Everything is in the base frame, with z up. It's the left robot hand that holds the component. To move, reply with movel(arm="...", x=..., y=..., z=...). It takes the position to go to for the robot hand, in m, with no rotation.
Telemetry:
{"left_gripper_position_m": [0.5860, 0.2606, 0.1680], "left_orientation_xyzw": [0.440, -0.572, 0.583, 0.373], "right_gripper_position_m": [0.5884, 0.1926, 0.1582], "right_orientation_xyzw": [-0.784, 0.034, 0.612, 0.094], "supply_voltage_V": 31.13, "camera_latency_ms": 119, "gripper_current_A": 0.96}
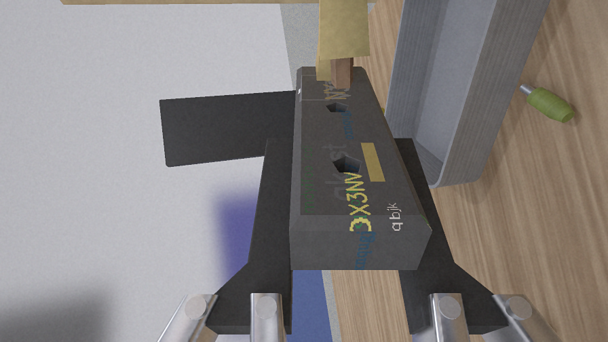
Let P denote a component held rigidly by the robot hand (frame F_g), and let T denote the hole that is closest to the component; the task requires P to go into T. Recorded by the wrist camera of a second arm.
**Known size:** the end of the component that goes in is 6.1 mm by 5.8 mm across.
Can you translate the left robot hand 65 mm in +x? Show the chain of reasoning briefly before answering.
Now at [0.5860, 0.2606, 0.1680]
Move by [0.0650, 0.0000, 0.0000]
x: 0.5860 + 0.0650 = 0.6510
y: 0.2606 + 0.0000 = 0.2606
z: 0.1680 + 0.0000 = 0.1680
Answer: movel(arm="left", x=0.6510, y=0.2606, z=0.1680)
